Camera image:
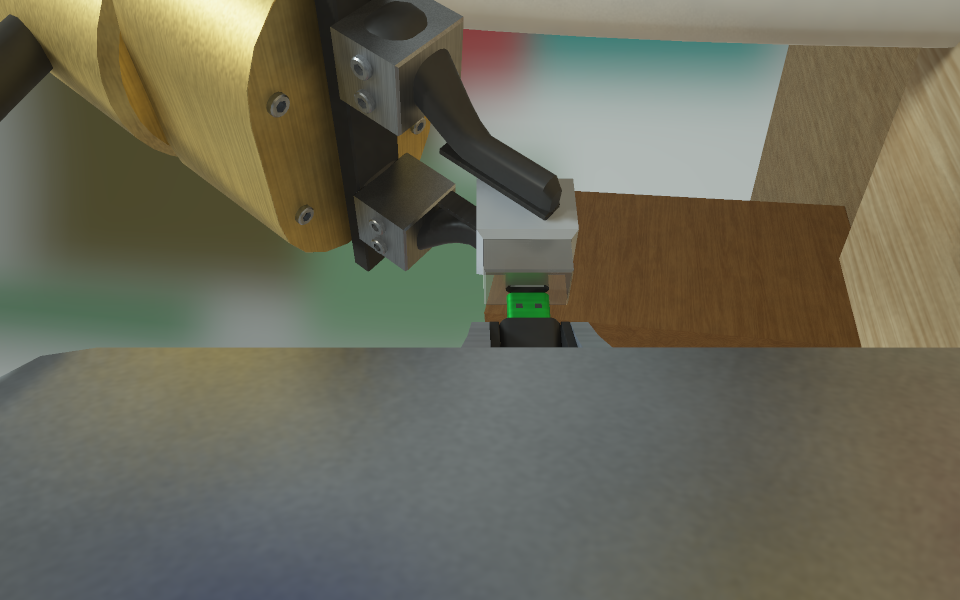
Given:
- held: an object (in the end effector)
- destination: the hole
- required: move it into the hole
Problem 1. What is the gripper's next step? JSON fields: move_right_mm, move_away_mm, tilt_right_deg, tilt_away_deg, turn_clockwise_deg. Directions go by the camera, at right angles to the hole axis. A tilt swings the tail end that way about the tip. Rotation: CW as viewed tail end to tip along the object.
{"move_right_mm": 0.0, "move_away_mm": 0.0, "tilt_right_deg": 0, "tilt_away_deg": 0, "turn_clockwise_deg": 0}
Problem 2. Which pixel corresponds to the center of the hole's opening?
(527, 289)
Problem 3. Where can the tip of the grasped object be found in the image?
(527, 295)
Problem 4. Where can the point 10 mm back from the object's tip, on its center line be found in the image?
(529, 338)
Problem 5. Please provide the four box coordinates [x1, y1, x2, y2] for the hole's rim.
[505, 284, 548, 293]
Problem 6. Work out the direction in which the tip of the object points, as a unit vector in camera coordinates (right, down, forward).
[0.00, -0.81, 0.58]
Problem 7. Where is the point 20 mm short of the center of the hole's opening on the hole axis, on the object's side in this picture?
(531, 378)
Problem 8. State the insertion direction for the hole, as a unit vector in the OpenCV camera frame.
[0.00, -0.81, 0.58]
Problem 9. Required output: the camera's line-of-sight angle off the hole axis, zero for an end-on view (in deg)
54°
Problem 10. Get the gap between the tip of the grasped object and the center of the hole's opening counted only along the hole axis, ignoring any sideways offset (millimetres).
2 mm
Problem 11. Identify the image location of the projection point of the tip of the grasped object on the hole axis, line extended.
(527, 295)
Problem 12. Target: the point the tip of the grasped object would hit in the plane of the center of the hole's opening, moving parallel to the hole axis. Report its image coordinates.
(527, 289)
